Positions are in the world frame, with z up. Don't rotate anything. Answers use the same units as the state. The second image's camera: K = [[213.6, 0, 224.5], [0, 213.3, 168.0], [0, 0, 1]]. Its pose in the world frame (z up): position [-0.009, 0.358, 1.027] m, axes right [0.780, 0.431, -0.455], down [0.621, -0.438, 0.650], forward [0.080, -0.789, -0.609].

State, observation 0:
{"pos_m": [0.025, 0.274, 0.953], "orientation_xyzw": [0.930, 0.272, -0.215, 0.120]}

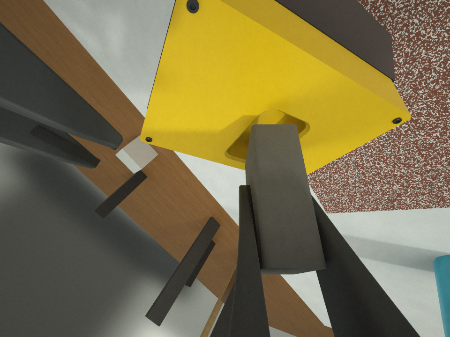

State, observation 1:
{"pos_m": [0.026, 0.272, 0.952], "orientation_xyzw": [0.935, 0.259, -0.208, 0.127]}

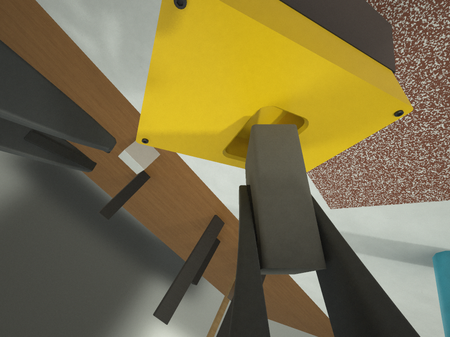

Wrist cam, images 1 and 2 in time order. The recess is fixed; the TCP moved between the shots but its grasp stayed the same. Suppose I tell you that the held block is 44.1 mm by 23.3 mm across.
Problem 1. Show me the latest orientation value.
[0.935, 0.259, -0.208, 0.127]

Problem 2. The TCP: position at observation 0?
[0.025, 0.274, 0.953]

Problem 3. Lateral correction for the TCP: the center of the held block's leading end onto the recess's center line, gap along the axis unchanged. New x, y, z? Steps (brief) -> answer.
Now at [0.026, 0.272, 0.952]
Move by [0.000, -0.005, 0.000]
x: 0.026 + 0.000 = 0.026
y: 0.272 - 0.005 = 0.267
z: 0.952 + 0.000 = 0.952
Final answer: [0.026, 0.267, 0.952]
